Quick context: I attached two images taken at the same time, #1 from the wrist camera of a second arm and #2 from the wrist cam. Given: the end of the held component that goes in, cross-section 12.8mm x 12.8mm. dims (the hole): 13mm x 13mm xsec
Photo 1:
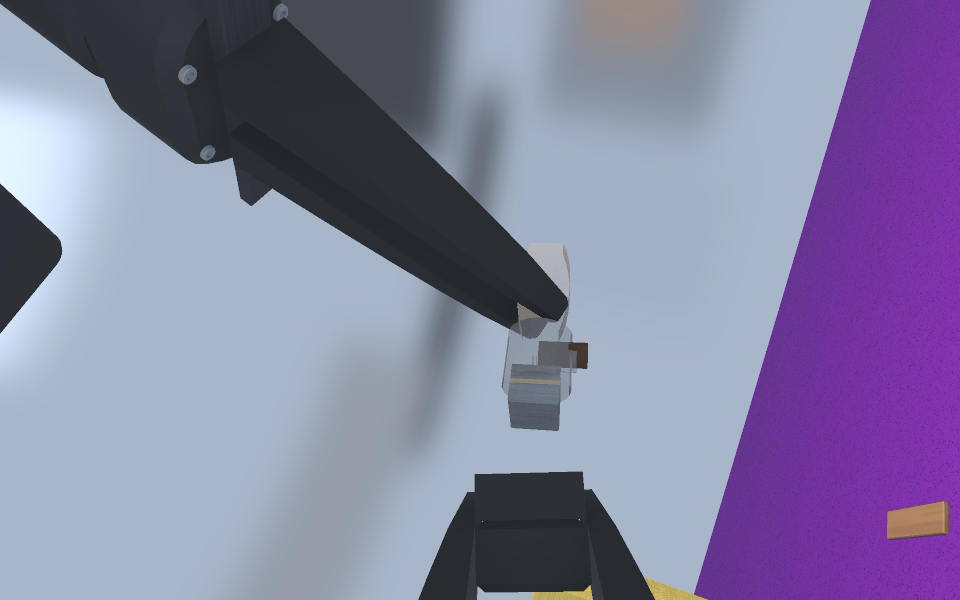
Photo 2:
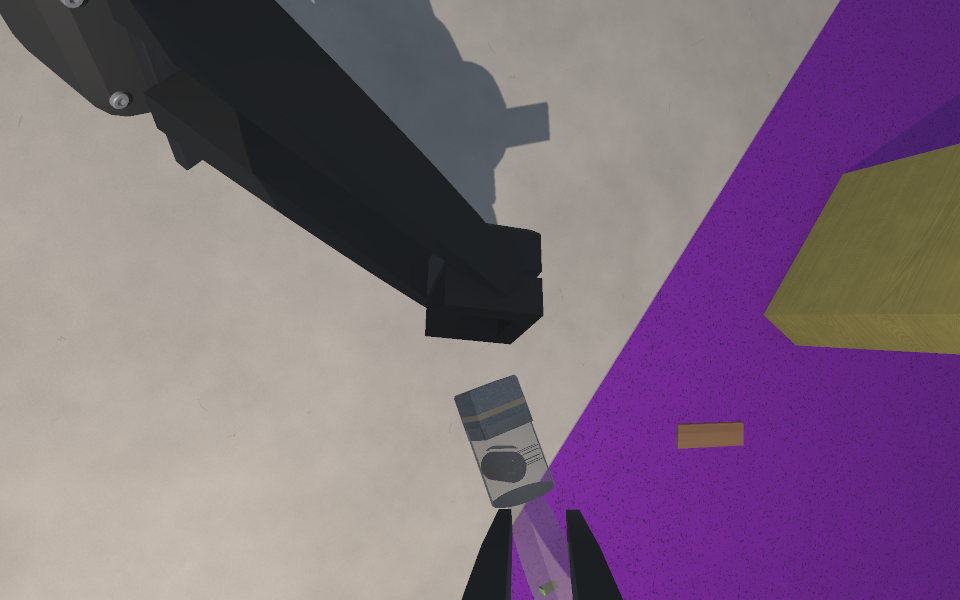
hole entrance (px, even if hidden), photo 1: x=528, y=476
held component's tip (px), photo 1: x=533, y=416
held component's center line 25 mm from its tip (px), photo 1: x=539, y=342
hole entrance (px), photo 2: x=480, y=326
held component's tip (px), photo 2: x=483, y=385
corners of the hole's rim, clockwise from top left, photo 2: x=462, y=315, x=513, y=320, x=497, y=336, x=450, y=331
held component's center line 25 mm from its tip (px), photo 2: x=519, y=483
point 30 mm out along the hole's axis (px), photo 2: x=479, y=447
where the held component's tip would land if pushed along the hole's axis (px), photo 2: x=484, y=329
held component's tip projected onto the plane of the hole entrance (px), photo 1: x=537, y=476
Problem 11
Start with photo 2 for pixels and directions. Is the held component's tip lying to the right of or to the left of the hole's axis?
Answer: right
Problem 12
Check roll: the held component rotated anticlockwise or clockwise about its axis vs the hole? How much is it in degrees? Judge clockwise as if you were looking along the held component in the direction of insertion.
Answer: clockwise, 2°
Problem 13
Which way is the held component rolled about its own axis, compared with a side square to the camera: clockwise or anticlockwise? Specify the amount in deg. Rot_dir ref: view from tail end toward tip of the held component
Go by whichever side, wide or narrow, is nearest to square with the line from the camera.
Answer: clockwise, 21°
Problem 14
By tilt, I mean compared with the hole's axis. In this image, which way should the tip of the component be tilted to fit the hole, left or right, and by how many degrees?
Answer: Right, 21 degrees
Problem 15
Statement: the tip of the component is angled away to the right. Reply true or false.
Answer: false
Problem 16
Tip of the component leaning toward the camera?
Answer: Yes
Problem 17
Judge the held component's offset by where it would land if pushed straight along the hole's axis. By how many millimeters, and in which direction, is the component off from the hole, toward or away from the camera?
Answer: 3 mm away from the camera
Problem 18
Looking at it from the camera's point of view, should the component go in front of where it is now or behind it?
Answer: front
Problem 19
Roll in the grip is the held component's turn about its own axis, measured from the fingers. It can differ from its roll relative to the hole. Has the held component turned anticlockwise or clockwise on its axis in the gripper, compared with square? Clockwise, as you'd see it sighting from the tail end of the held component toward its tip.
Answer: clockwise
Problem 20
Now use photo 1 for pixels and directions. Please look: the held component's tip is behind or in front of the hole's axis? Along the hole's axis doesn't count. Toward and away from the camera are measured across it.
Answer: behind
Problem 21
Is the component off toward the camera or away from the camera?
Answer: away from the camera
